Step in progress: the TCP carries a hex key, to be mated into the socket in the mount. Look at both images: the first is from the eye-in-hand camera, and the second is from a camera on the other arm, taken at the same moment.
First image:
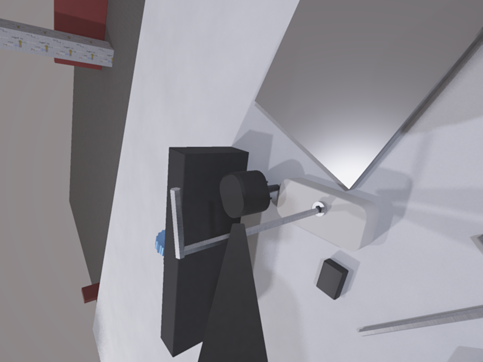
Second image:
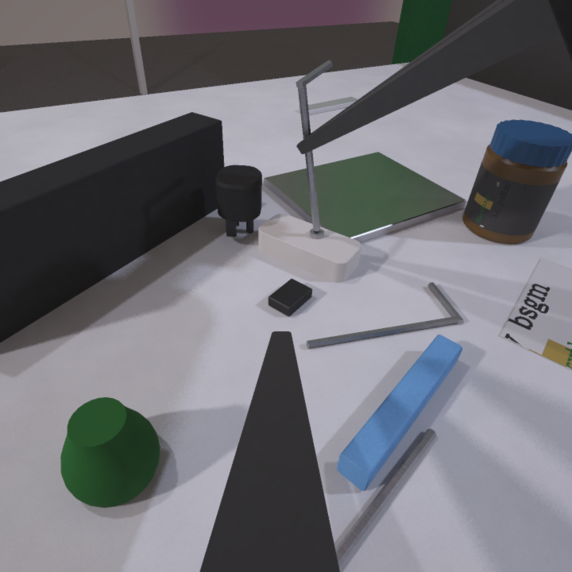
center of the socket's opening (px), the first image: (318,209)
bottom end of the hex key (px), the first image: (316,210)
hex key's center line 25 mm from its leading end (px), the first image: (282,221)
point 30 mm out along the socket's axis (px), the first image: (283,218)
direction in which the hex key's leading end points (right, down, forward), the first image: [0.85, -0.16, 0.50]
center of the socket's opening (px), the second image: (317,231)
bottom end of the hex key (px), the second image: (316,229)
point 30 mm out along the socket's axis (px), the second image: (321,184)
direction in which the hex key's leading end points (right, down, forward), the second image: [0.13, 0.75, 0.65]
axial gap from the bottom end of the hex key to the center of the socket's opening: 0.17 cm
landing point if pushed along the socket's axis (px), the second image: (316,232)
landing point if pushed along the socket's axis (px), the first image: (318,210)
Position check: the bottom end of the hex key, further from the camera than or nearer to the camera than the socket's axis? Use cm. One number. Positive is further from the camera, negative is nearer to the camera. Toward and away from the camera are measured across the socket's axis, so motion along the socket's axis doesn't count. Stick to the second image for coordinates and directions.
-0.07
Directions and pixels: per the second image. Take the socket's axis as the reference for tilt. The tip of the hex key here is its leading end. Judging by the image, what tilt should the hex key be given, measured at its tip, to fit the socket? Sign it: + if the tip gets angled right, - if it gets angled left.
-10°
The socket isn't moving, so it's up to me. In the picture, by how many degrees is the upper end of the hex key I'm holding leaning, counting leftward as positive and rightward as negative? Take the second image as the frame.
10°
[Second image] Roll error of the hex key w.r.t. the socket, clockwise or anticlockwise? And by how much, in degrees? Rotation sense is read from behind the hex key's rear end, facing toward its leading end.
Unclear from this view: somewhere between 21 deg clockwise and 14 deg anticlockwise. A closer look or another angle would help.
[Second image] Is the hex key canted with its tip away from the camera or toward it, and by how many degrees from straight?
Tip away from the camera, 3°
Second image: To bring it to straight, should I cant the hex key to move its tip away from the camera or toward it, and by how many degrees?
Tip toward the camera, 3°
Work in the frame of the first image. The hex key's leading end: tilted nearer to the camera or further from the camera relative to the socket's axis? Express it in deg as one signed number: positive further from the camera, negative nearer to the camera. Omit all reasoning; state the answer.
-10
